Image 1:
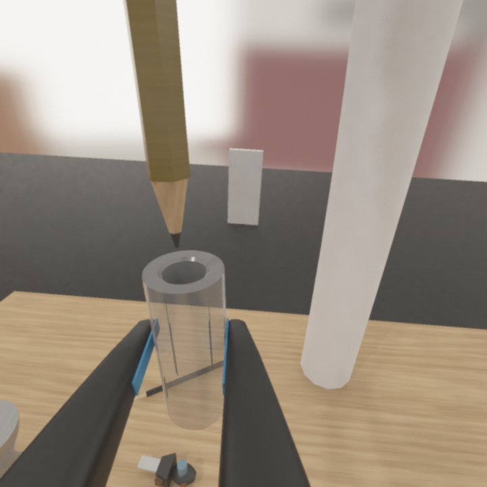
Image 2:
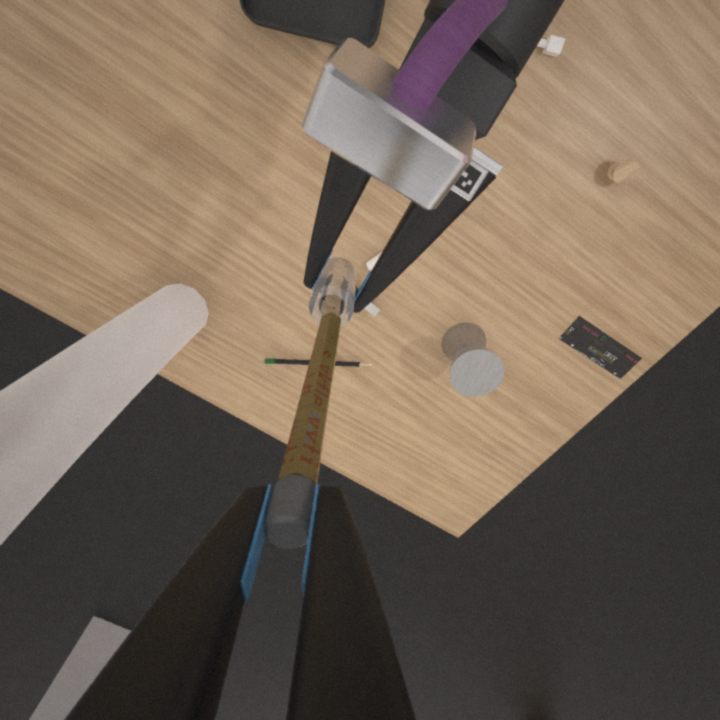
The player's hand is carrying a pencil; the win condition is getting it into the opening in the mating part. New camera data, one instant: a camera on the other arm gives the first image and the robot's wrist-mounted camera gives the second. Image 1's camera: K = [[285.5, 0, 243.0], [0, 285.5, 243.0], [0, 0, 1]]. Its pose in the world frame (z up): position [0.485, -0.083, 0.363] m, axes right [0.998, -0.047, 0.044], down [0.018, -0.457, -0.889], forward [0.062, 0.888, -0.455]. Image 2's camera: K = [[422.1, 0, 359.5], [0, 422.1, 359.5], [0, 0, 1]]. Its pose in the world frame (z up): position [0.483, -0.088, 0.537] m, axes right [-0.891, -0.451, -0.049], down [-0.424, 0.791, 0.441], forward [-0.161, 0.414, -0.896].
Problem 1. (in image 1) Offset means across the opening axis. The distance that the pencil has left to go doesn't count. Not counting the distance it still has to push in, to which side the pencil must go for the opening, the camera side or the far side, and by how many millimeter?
To the far side, 4.1 mm.

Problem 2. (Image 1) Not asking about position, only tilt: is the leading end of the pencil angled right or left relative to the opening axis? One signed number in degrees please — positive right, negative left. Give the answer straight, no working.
0
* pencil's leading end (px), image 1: (176, 247)
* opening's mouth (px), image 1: (184, 269)
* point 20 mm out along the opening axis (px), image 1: (177, 208)
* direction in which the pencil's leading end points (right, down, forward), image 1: [-0.01, 0.89, 0.45]
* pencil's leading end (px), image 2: (334, 307)
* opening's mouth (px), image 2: (331, 307)
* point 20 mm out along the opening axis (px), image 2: (328, 321)
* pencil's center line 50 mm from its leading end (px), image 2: (325, 349)
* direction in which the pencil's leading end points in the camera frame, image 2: [0.02, -0.46, 0.89]
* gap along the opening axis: 10.1 mm
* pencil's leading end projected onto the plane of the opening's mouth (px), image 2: (335, 301)
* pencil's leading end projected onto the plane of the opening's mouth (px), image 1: (180, 277)
